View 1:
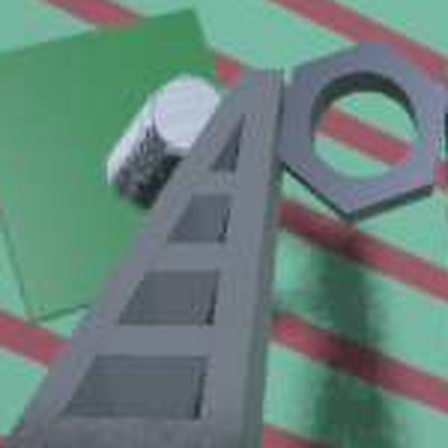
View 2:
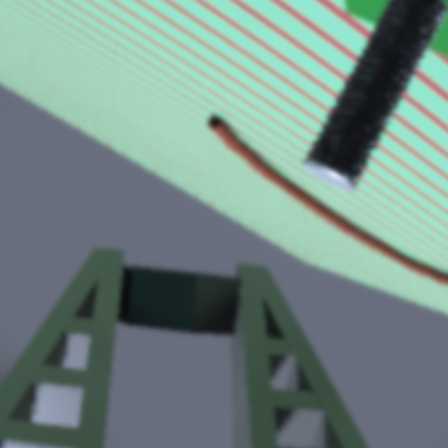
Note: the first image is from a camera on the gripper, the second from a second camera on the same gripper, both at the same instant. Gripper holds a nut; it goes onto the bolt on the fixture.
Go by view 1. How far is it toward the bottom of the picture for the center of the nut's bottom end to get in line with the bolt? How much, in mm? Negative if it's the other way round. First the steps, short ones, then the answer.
Leading end at (365,141), bolt at (189,114)
Gap along the axis ≈ 24.2 mm
Pushed straight on, it lands at (298,185)
Its miss has a component of 60.1 px toward the bottom of the picture
Scale that way ≈ 7.93 px/mm
Offset = 60.1 / 7.93 = 7.6 mm
Answer: -7.6
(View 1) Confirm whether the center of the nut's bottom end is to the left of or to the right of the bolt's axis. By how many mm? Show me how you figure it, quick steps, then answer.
Leading end at (365,141), bolt at (189,114)
Gap along the axis ≈ 24.2 mm
Pushed straight on, it lands at (298,185)
Its miss has a component of 111.5 px to the right
Scale that way ≈ 7.89 px/mm
Offset = 111.5 / 7.89 = 14.1 mm
Answer: Right, 14.1 mm
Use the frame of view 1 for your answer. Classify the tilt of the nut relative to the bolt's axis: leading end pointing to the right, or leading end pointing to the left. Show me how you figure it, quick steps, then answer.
Leading end at (365,141)
10 mm back along its center line: (361,120)
If it were straight, that would be at (399,119)
The difference has a component of 35.3 px to the left
At about 9.47 px/mm, that's 35.3 / 9.47 = 3.7 mm
Its rear end leans asin(3.7 / 10) = 22° that way, so its leading end points to the right
Answer: Right
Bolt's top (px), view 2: (327,178)
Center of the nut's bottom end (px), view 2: (180,271)
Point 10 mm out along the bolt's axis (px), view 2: (298,232)
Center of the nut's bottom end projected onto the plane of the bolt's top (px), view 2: (258,128)
